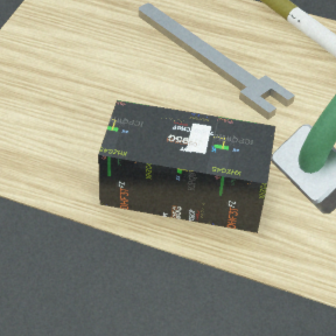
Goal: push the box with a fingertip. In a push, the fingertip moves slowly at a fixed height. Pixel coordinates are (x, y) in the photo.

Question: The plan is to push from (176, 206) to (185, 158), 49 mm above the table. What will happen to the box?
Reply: It slides along with almost no turn.
